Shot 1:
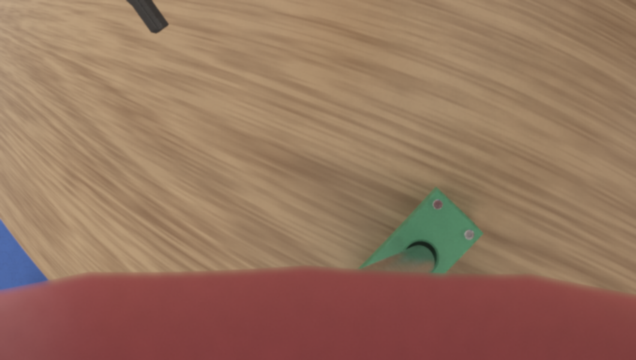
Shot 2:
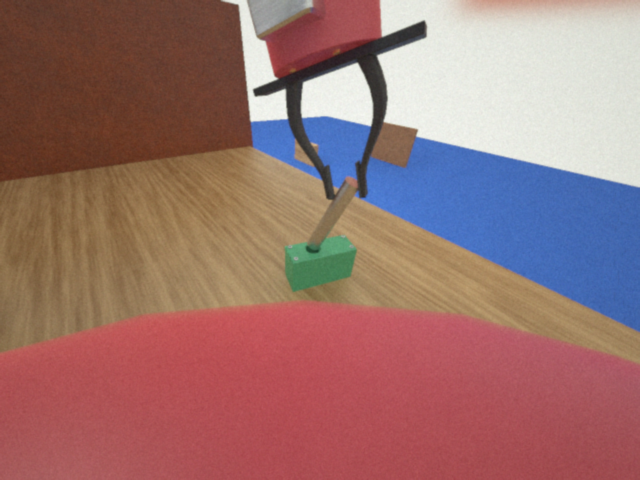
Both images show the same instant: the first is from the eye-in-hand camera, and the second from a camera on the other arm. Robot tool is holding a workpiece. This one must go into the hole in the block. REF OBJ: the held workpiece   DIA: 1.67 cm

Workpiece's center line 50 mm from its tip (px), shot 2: (331,215)
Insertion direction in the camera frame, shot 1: [0.31, -0.01, 0.95]
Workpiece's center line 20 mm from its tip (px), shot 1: (402,270)
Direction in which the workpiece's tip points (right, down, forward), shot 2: [-0.39, 0.62, 0.69]
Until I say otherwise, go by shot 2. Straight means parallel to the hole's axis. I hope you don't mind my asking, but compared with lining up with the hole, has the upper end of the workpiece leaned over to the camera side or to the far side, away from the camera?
Camera side
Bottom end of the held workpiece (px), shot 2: (313,244)
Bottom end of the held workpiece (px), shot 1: (419,261)
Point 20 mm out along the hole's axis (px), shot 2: (313,235)
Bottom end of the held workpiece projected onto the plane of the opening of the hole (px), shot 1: (419,258)
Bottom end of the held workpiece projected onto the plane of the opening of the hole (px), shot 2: (313,248)
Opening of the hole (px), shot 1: (420,258)
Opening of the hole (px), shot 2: (312,248)
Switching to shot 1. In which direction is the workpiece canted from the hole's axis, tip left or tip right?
Right
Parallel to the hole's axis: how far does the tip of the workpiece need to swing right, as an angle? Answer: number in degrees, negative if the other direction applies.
-22
